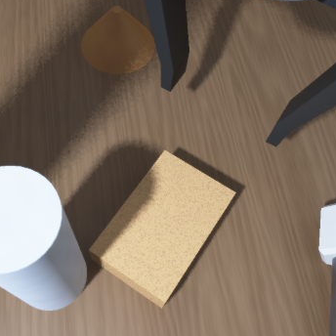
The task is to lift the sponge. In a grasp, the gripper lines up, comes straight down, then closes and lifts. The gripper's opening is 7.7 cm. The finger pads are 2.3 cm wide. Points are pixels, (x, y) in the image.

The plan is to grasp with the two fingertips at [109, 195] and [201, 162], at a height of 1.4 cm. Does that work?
No
